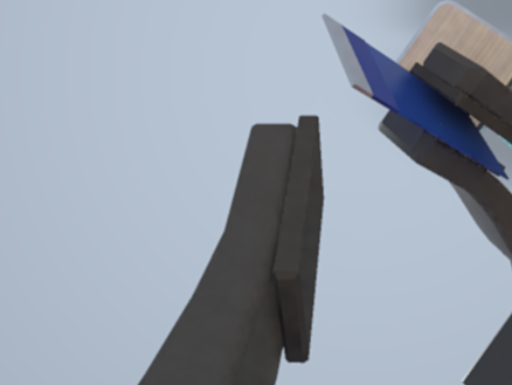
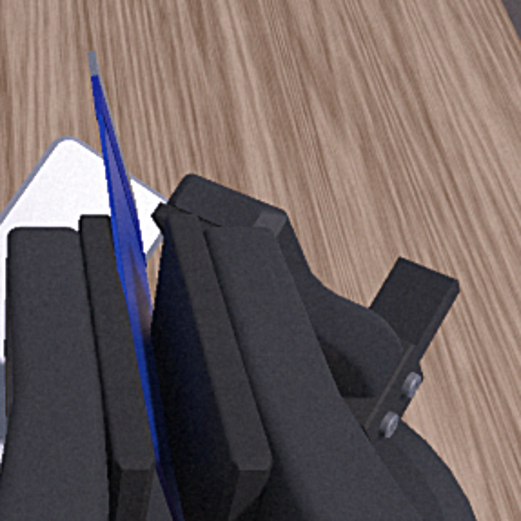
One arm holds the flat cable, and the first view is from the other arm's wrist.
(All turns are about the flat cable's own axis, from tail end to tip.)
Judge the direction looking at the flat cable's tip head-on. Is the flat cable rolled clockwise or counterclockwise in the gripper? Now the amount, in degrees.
clockwise, 17.2 degrees
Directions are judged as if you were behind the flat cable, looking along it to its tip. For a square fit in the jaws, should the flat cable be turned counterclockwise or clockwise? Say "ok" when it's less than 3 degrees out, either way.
clockwise
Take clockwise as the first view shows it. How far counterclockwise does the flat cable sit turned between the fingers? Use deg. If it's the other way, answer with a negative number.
-17.2
